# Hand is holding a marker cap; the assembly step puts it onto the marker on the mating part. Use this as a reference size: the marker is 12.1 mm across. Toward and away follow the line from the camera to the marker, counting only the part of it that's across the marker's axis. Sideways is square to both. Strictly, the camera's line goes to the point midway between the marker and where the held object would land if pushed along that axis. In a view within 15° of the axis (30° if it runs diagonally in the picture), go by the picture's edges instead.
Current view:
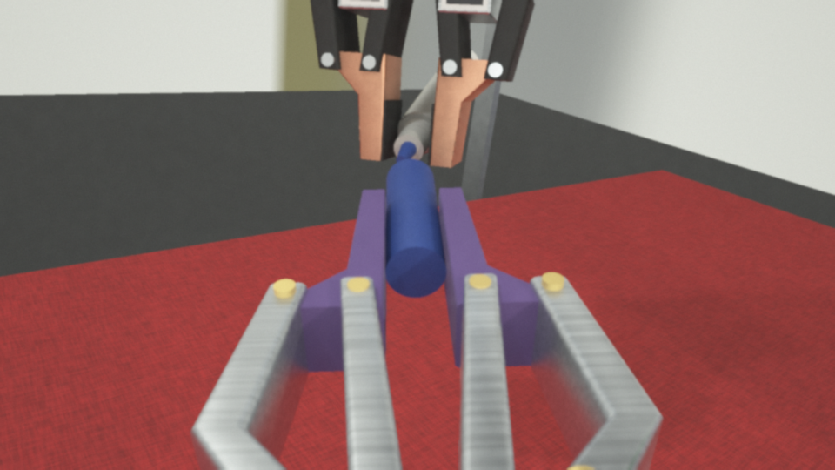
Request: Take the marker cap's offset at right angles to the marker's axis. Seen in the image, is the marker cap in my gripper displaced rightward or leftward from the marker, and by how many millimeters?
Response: Rightward, 6 mm
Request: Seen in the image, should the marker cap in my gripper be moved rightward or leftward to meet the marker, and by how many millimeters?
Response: Leftward, 6 mm
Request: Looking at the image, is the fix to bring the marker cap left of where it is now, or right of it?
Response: The fix is to bring it left.
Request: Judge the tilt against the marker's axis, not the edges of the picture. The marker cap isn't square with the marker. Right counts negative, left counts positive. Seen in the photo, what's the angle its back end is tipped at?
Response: -13°
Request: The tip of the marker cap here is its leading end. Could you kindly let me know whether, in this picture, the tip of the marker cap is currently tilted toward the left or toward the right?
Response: The tip is tilted toward the left.
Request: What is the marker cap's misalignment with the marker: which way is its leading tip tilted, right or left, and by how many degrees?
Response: Left, 13 degrees
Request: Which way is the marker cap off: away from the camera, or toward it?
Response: toward
